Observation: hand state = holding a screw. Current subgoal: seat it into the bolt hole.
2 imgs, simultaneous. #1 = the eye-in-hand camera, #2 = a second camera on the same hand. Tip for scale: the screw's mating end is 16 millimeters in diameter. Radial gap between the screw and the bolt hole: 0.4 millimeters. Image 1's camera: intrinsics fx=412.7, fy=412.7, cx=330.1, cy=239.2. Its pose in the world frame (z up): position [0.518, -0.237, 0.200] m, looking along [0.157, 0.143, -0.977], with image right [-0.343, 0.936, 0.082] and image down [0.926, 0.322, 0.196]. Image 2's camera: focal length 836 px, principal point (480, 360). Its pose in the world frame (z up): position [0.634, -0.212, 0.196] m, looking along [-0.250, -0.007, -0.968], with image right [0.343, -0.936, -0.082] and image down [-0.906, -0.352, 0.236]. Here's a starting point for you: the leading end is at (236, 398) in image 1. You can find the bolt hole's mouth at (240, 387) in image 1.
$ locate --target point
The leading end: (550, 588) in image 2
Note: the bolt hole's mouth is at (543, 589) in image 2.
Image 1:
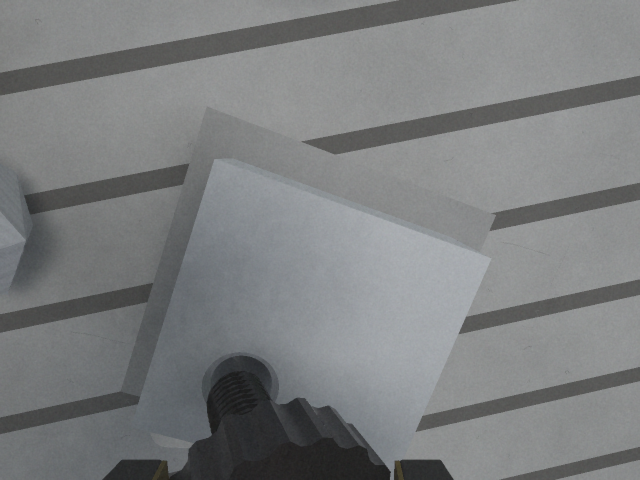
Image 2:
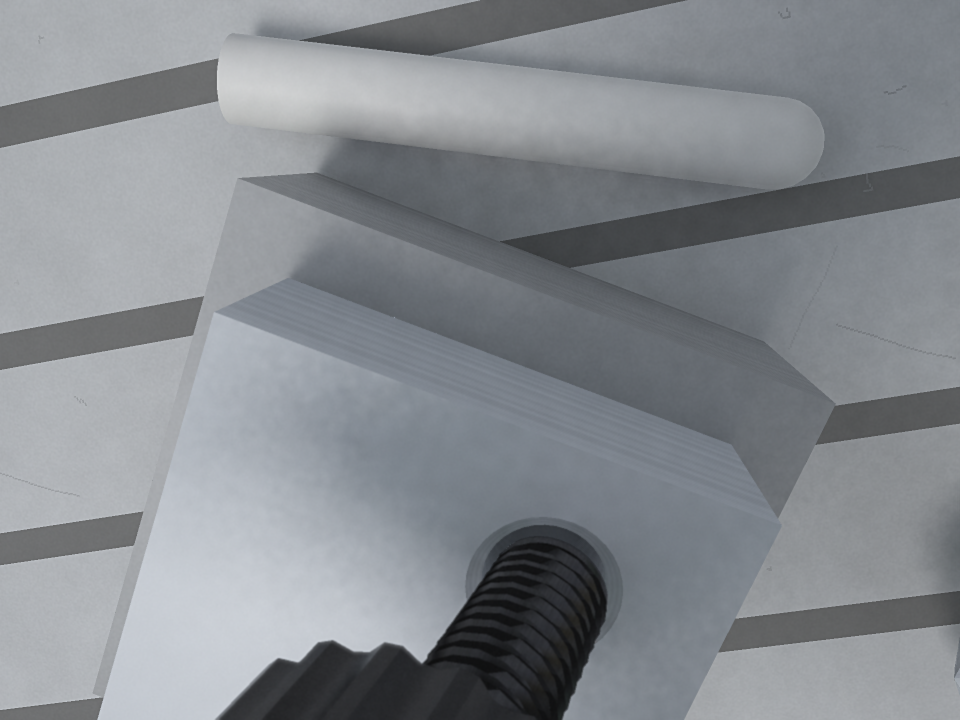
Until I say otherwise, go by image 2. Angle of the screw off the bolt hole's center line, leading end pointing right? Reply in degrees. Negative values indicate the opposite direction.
+17
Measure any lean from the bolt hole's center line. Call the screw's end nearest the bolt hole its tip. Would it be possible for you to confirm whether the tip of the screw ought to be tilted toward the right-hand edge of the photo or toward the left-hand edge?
It ought to be tilted toward the left-hand edge.
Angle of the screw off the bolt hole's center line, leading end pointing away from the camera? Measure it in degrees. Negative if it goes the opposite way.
-4
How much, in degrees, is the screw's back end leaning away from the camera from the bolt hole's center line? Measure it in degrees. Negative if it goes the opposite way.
+4
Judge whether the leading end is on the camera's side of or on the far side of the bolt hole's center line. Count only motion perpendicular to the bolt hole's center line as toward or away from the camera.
camera's side
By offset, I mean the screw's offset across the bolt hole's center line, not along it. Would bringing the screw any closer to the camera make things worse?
Yes
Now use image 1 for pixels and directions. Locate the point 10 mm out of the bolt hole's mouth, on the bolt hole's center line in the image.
(235, 409)
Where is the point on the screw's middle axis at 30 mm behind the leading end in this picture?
(260, 466)
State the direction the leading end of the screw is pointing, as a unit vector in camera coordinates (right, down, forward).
[-0.37, -0.11, 0.92]
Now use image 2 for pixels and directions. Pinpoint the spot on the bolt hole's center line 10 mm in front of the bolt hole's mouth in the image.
(542, 631)
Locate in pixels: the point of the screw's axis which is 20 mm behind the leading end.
(495, 686)
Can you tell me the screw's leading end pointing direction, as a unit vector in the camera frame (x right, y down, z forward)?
[0.37, -0.29, 0.88]
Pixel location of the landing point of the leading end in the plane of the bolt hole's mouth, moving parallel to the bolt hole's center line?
(550, 579)
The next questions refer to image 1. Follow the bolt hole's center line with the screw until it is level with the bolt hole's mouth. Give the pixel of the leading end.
(237, 393)
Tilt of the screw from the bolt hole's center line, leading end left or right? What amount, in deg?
left, 16°
